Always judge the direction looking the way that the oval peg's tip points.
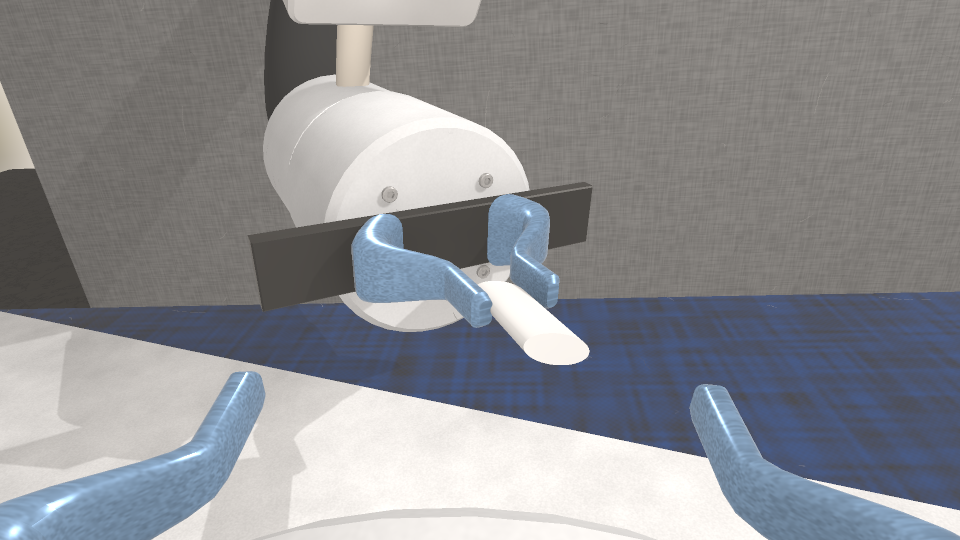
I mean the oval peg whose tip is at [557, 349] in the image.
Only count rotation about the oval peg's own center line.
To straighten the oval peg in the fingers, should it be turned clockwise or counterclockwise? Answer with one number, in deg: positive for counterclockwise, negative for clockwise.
-20

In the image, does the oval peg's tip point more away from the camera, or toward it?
Toward

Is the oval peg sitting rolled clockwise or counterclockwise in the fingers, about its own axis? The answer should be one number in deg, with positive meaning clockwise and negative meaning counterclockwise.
-20
